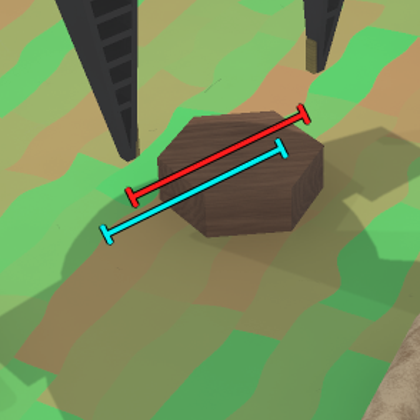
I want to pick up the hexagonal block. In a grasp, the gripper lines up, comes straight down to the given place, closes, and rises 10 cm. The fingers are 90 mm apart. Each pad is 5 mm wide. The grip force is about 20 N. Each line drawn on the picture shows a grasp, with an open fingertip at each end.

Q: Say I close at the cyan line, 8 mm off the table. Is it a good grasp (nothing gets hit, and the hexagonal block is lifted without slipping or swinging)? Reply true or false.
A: false
